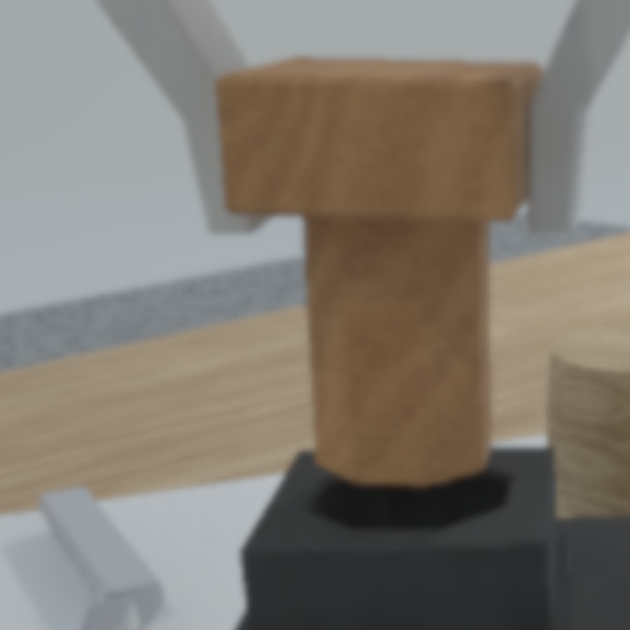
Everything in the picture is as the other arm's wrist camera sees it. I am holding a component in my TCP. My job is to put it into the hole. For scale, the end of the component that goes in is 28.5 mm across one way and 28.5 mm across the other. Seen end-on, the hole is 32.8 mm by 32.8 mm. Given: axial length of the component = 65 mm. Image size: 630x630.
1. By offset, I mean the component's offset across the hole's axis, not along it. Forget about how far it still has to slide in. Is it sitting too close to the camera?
No

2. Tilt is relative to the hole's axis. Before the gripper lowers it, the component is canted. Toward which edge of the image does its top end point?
Right
